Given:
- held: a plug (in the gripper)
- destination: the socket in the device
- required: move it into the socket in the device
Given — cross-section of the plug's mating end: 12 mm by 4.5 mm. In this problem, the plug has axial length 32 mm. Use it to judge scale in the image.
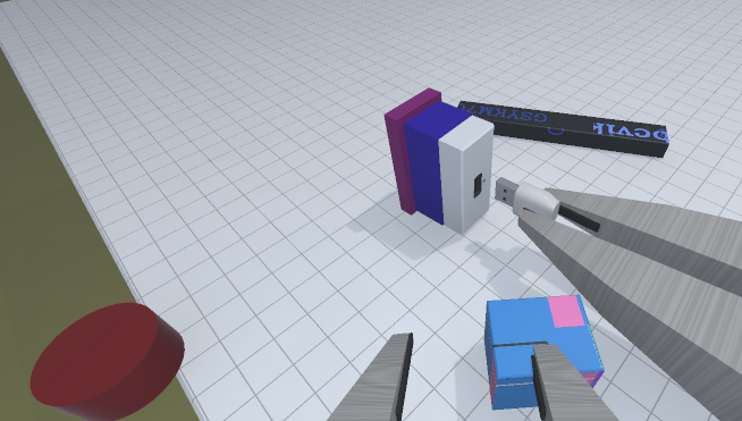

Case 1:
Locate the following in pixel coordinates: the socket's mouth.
[477, 185]

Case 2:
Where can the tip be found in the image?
[497, 187]

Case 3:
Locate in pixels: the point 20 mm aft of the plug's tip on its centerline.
[532, 204]

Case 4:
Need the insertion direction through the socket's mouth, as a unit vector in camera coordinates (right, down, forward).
[-0.79, -0.44, 0.43]

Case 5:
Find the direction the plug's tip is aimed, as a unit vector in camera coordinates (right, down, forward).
[-0.80, -0.43, 0.42]

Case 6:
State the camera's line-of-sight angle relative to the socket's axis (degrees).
64.6

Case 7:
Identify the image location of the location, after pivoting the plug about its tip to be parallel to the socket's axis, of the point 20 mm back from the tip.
[532, 204]

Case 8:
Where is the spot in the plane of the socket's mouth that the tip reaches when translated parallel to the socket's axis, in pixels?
[479, 179]

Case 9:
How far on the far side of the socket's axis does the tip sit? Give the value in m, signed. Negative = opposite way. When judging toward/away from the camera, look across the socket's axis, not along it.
-0.0018

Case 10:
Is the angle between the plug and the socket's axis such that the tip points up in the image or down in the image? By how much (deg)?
0.6° down
